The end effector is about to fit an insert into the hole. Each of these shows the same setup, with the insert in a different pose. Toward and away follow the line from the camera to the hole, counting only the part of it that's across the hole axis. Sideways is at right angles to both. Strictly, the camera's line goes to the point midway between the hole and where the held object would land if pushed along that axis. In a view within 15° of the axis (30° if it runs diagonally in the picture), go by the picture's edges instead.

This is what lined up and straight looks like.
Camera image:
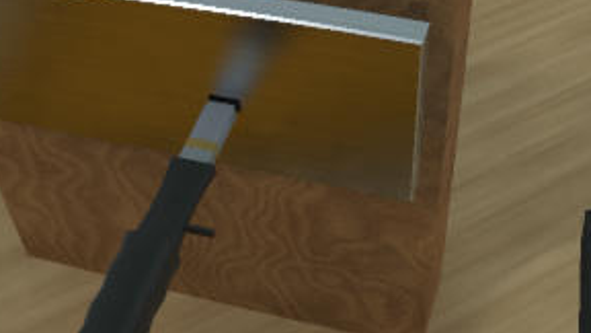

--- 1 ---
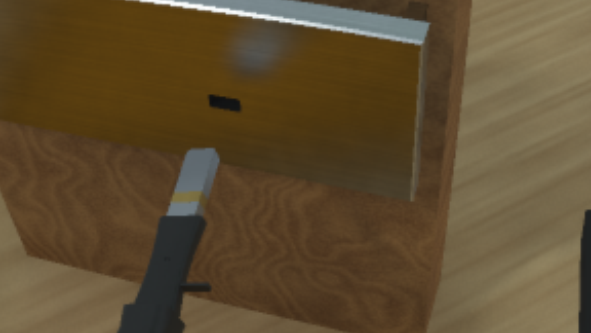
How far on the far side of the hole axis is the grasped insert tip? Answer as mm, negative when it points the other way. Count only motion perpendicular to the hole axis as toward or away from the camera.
1.3
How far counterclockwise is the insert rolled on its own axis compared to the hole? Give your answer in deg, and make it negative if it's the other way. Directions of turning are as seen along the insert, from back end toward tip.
15
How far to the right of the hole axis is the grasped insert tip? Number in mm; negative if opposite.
0.6
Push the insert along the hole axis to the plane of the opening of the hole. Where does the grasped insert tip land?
(225, 109)
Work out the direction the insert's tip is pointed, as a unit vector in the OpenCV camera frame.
[0.17, -0.81, 0.55]

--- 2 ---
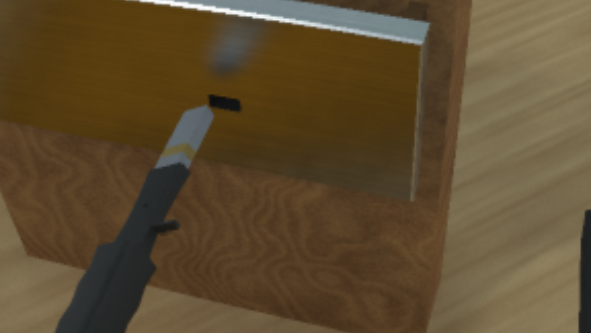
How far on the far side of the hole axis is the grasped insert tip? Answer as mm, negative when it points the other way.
-1.5
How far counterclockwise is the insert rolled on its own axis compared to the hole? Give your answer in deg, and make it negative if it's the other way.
31
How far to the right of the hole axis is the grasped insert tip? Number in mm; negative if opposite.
-3.0
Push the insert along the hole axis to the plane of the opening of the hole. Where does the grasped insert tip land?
(211, 90)
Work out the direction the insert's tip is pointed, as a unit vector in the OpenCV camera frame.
[0.27, -0.75, 0.60]

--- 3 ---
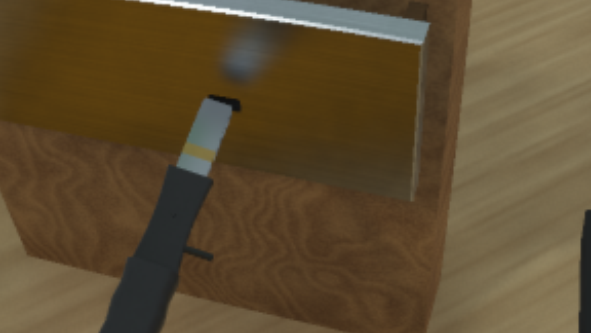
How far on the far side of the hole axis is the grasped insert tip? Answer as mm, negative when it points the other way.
-3.2
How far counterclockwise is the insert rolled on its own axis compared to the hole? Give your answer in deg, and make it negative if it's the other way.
-15
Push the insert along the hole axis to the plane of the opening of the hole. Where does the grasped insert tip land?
(226, 90)
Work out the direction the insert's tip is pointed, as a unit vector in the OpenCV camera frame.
[0.27, -0.86, 0.43]

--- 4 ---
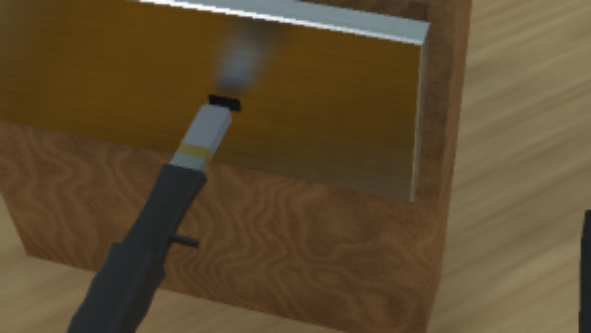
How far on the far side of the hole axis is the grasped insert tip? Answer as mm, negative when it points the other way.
-1.1
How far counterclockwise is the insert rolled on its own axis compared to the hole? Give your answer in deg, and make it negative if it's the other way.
4
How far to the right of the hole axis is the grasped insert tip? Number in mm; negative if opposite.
-0.5
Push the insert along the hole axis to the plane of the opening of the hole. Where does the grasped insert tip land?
(224, 98)
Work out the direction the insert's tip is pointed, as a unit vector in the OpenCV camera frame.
[0.33, -0.79, 0.52]

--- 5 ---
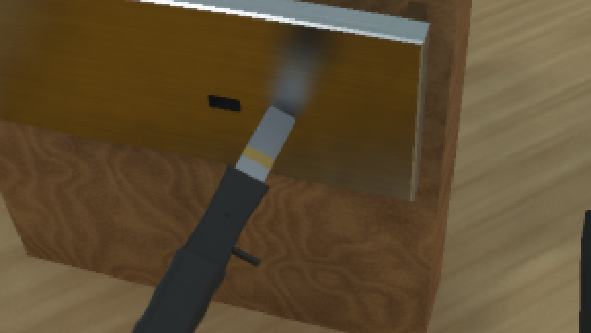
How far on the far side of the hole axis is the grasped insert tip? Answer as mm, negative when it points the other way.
-4.1
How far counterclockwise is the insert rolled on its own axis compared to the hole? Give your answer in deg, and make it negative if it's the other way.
-22
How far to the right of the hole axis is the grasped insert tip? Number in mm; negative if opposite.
9.7
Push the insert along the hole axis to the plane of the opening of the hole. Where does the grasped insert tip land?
(282, 113)
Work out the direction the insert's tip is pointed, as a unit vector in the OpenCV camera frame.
[0.38, -0.79, 0.48]
